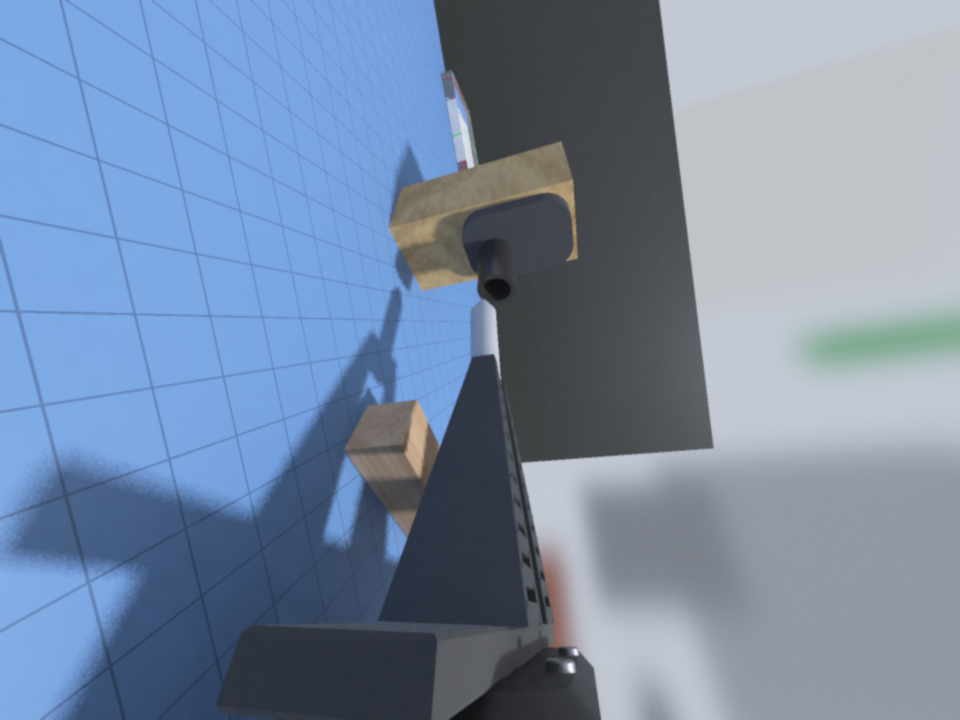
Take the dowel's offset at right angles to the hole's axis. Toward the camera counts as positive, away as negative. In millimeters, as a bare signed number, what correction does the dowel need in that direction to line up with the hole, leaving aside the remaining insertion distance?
1.4
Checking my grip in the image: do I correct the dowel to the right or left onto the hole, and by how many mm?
Right, 5.9 mm
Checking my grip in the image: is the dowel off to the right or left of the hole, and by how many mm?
Left, 5.9 mm
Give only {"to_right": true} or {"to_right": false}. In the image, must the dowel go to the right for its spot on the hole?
{"to_right": true}
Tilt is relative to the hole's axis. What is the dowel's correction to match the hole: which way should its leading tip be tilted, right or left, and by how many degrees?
Right, 2.7 degrees
